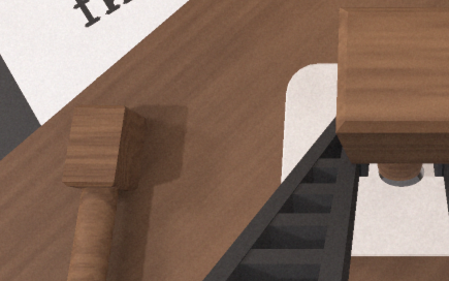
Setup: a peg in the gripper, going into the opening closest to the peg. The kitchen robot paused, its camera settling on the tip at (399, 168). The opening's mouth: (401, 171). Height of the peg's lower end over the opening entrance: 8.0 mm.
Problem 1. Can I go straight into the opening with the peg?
Yes. It's lined up and straight, so push it straight in.
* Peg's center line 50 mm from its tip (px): (401, 115)
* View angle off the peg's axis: 8 deg
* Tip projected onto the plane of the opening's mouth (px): (399, 173)
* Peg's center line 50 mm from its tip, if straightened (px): (401, 115)
